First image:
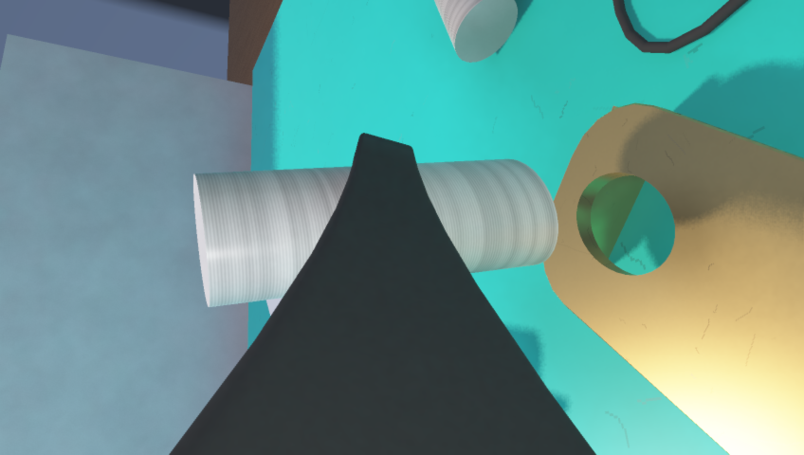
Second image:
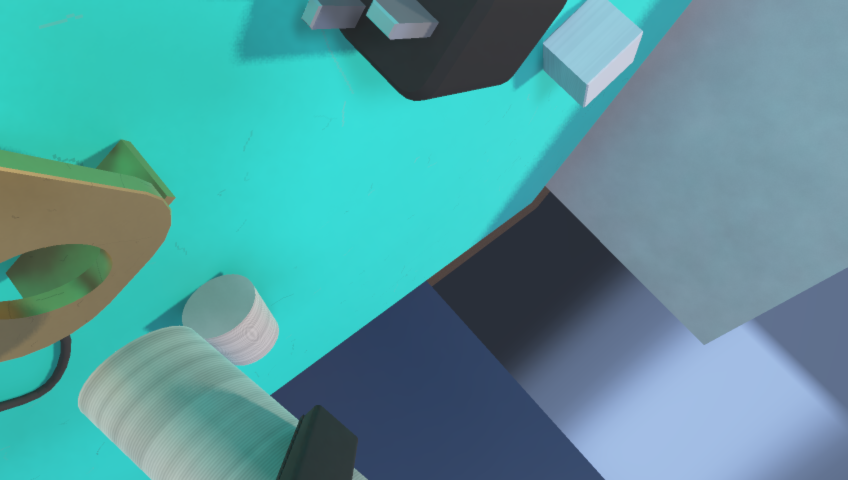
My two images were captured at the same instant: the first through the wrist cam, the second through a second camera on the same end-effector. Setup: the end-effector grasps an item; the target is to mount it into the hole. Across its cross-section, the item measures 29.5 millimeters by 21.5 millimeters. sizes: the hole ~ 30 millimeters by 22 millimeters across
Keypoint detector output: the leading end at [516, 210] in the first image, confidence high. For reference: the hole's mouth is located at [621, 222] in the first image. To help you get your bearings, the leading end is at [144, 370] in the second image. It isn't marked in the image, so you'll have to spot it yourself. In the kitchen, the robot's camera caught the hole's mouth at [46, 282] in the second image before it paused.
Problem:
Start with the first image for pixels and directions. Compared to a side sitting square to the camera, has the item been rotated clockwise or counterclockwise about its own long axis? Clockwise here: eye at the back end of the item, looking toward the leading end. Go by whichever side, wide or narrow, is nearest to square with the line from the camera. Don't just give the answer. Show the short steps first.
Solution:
Across its leading end, its midline runs from [507, 253] to [525, 164]
Square to the camera, that would run from [520, 259] to [512, 162]
So it's rolled about 27° clockwise
Answer: Clockwise
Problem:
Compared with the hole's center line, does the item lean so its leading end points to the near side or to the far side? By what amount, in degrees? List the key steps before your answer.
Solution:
If it were straight, the item would be seen about 52° from end-on
It's seen about 57° from end-on
Its back end leans 57 - 52 = 5° to the far side, so its leading end points to the near side
Answer: Near side, 5 deg
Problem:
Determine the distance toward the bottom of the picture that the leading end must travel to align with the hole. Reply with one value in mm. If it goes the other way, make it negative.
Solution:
-0.8
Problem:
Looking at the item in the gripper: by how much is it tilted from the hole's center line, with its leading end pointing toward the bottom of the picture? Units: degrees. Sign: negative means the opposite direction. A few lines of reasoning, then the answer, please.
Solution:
Leading end at [516, 210]
50 mm back along its center line: [287, 230]
If it were straight, that would be at [293, 179]
The difference has a component of 53.1 px toward the bottom of the picture
At about 5.49 px/mm, that's 53.1 / 5.49 = 9.7 mm
Its back end leans asin(9.7 / 50) = 11° that way, so its leading end points toward the top of the picture
Answer: -11
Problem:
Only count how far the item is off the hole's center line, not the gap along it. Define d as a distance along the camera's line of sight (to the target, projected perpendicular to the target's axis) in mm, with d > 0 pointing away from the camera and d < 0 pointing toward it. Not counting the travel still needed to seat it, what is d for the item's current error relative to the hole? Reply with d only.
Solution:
5.2
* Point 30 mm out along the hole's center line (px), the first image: [517, 207]
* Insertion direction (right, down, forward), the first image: [0.89, 0.10, 0.45]
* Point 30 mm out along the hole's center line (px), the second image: [130, 398]
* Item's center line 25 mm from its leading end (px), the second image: [234, 452]
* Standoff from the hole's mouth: 26.0 mm
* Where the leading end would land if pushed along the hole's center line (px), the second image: [72, 273]
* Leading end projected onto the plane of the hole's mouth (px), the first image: [603, 223]
